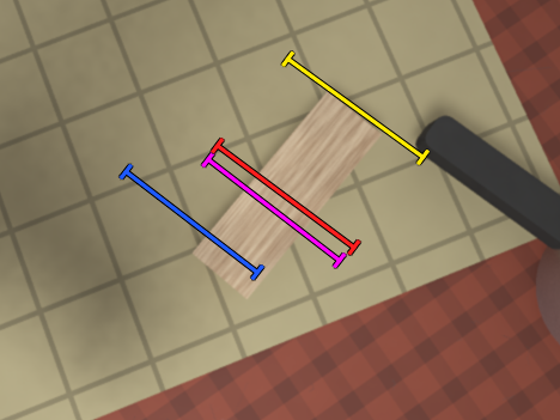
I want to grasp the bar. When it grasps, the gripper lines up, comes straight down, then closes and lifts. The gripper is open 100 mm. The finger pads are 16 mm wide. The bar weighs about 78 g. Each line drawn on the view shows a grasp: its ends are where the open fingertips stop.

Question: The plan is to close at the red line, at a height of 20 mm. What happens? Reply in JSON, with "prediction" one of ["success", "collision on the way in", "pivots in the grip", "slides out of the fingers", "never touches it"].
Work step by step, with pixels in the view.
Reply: Open fingertips: [217, 145] and [354, 247]
Way in: clear.
The fingers overlap it by 6 mm from their tips.
Width at the pads: 40 mm
Once gripped, the pads press on it head-on.
Weight: about 78 g
Center of mass: [284, 195], 1 mm horizontally from the middle of where it's gripped
The pads can hold that.
Answer: {"prediction": "success"}
